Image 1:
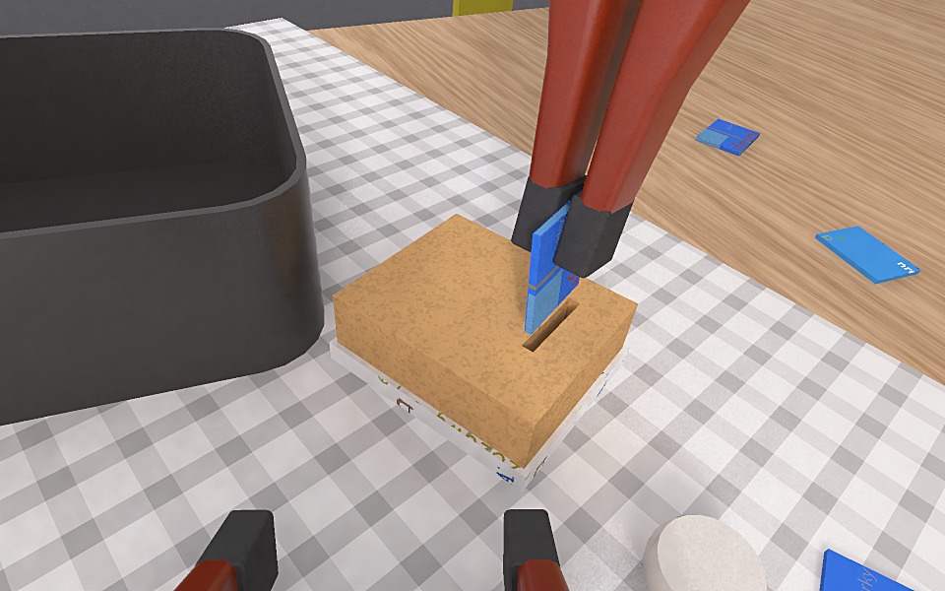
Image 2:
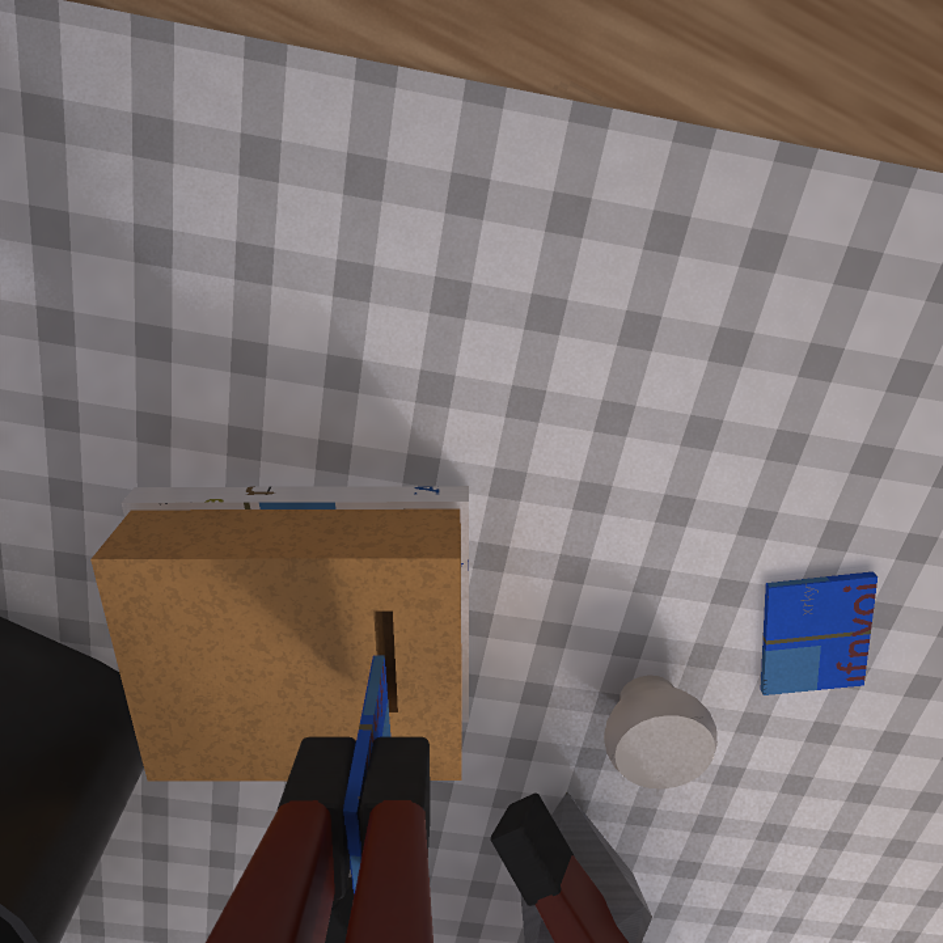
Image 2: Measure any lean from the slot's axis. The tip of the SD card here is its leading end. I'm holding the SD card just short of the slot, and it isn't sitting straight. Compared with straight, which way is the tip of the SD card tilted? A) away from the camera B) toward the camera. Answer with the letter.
B
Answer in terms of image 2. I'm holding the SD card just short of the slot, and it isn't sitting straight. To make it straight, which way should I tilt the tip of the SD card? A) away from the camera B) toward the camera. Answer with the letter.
A
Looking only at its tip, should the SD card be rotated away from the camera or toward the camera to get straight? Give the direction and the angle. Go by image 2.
Away from the camera, 5°
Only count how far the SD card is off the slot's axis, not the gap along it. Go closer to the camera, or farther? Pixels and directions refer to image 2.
Closer.
